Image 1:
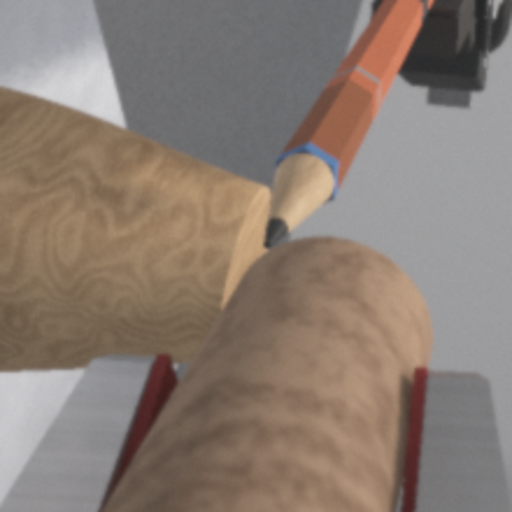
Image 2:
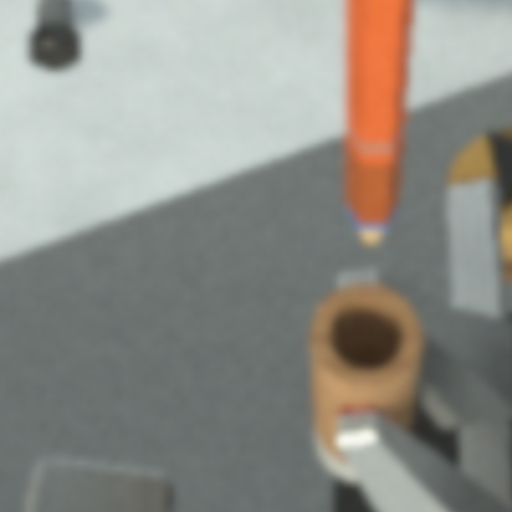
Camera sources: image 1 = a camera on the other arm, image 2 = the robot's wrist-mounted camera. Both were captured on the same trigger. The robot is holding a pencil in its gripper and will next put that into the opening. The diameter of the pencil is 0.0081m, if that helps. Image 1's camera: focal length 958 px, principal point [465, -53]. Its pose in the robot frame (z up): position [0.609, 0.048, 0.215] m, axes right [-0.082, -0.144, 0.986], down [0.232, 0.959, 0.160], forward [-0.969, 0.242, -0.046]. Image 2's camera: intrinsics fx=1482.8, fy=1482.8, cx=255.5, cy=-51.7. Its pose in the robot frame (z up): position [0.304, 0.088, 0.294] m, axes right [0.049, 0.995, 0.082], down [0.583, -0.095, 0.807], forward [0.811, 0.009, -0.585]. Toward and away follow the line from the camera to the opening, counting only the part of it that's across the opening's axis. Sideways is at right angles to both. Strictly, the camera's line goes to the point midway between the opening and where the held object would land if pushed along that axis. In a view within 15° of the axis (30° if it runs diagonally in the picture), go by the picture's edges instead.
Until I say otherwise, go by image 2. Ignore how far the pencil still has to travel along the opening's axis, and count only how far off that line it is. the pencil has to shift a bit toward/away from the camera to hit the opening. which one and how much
toward, 10 mm
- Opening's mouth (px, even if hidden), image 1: [331, 327]
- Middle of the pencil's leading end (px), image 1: [266, 245]
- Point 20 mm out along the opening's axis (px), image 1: [376, 214]
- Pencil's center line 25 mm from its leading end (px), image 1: [327, 141]
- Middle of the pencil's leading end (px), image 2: [370, 245]
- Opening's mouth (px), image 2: [366, 334]
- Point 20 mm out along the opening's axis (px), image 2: [368, 288]
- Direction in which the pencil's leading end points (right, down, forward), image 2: [0.05, 0.56, 0.83]
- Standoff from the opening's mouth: 13 mm
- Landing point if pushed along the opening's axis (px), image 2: [369, 276]
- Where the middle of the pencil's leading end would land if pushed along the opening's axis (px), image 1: [222, 322]

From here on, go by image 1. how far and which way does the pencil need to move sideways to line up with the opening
9 mm right

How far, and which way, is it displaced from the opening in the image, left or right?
9 mm left
